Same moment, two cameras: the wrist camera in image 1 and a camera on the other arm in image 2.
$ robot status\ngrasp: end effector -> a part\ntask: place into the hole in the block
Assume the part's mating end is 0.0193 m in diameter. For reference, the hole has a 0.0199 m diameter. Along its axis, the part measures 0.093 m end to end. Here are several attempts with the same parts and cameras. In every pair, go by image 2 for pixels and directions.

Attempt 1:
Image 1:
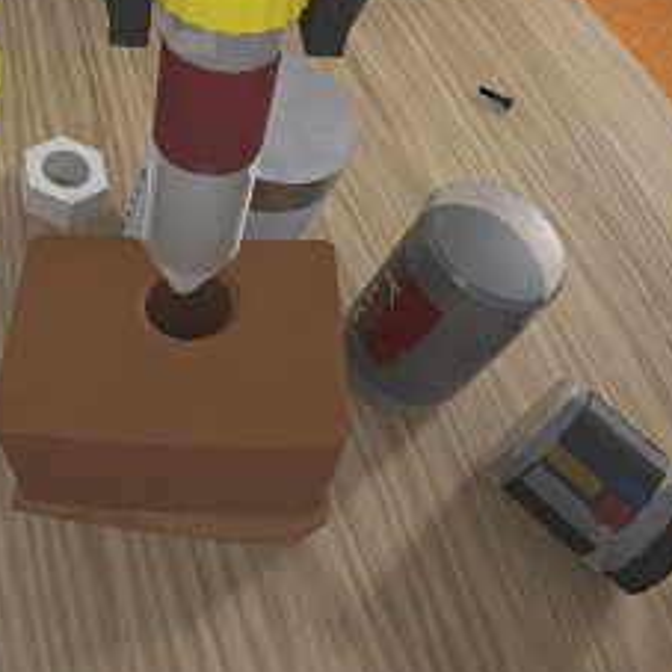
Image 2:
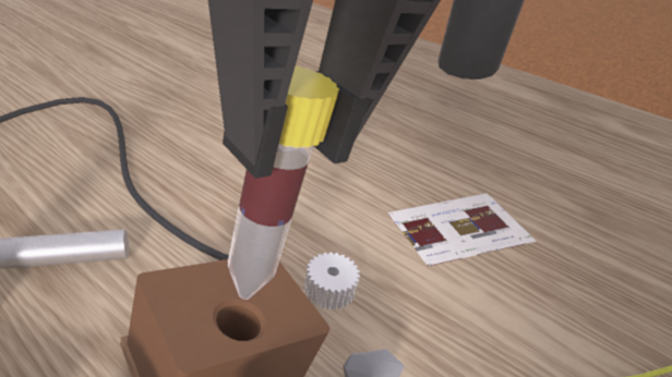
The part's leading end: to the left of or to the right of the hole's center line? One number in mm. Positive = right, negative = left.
-1.6
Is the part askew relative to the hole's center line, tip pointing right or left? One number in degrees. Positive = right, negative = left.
+4

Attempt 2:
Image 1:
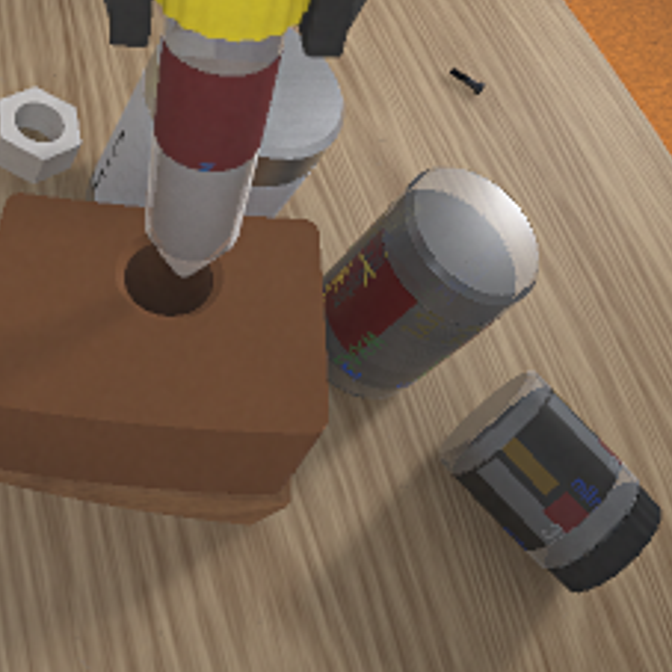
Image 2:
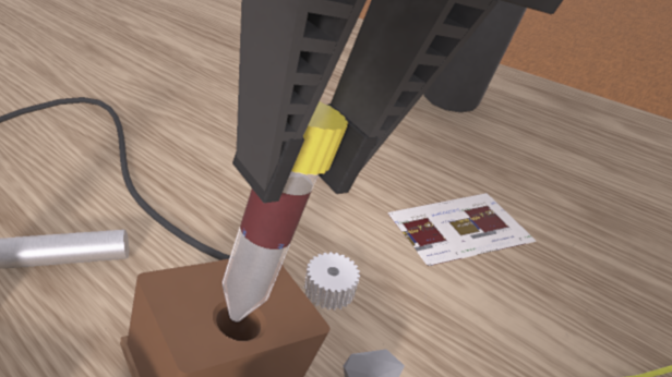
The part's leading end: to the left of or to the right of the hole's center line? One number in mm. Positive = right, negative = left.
-2.1
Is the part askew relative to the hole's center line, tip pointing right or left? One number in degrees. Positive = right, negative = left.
0

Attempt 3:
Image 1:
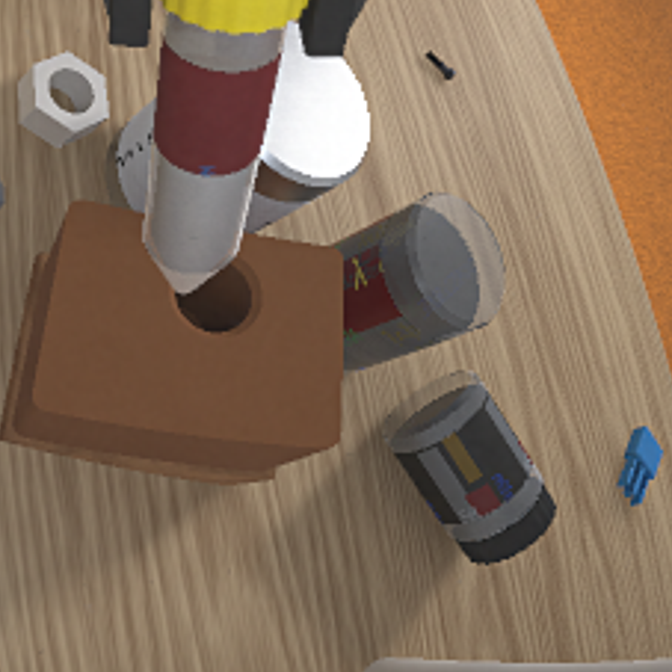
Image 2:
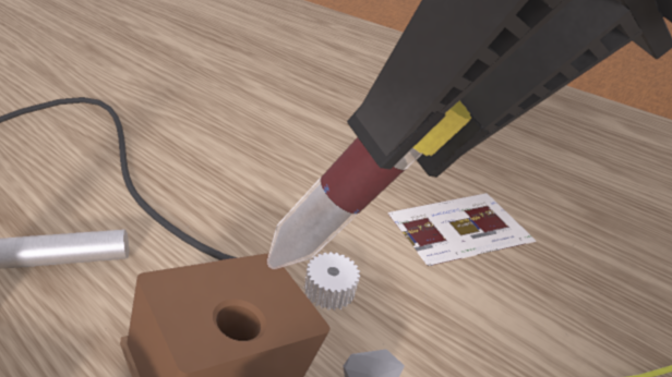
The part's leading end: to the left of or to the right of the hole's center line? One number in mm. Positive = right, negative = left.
+4.4
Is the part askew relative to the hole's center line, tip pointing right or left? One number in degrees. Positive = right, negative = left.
-18
